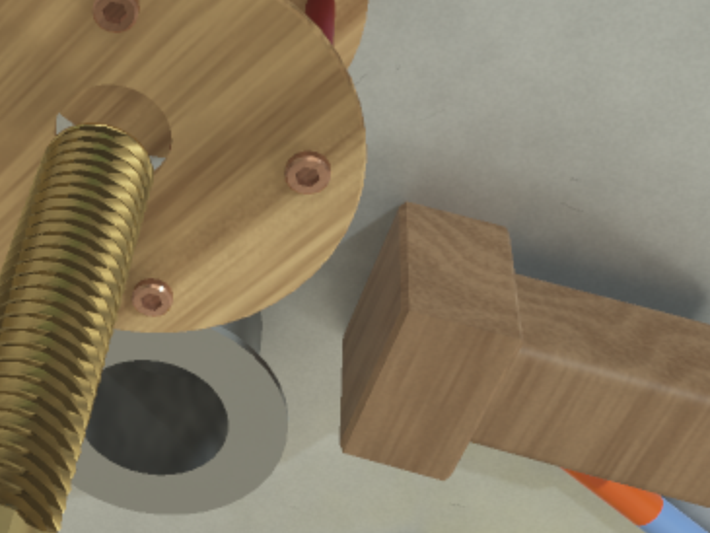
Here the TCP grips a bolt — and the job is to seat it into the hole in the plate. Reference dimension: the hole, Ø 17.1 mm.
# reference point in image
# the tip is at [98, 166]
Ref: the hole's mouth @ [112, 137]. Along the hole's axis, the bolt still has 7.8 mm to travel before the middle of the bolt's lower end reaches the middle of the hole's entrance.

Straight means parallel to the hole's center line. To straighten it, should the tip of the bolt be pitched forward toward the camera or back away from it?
The tip should be pitched back away from the camera.

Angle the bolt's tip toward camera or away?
away

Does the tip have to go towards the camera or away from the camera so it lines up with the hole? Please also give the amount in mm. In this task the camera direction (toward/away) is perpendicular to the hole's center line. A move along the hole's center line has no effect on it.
Towards, 0.4 mm
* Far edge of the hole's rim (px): [97, 185]
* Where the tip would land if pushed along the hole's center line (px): [106, 138]
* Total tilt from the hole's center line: 5 degrees
